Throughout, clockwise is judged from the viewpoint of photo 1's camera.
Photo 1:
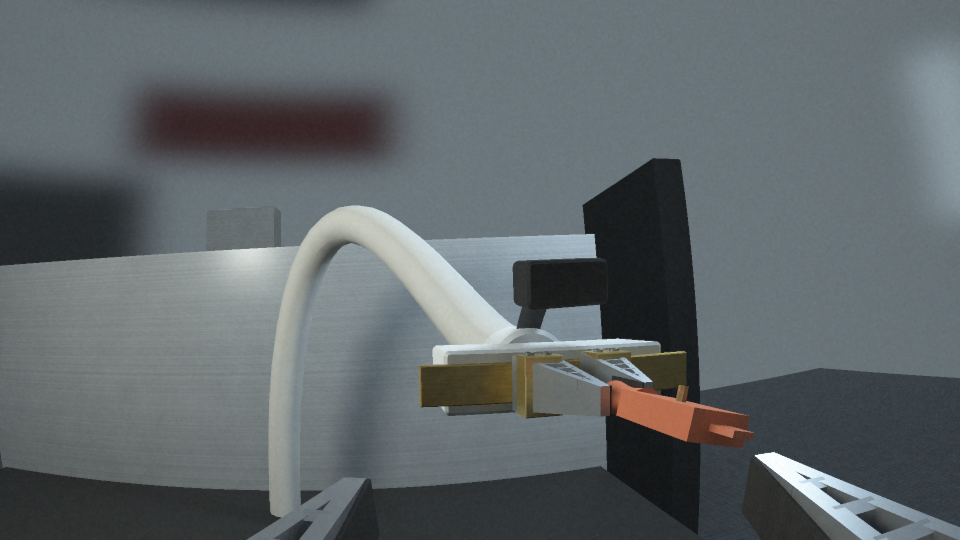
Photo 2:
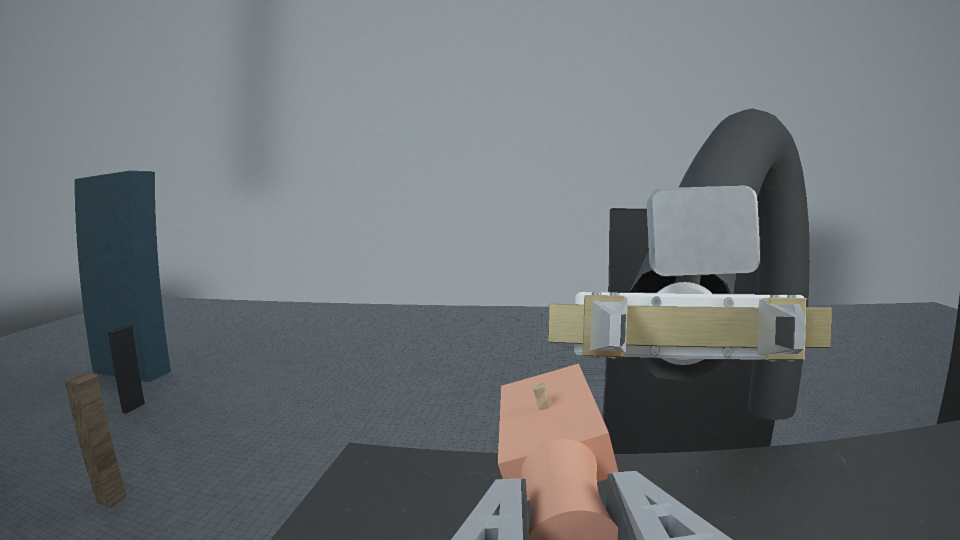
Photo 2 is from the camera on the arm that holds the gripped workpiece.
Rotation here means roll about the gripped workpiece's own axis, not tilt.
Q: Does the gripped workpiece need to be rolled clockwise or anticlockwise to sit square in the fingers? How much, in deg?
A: 14° anticlockwise
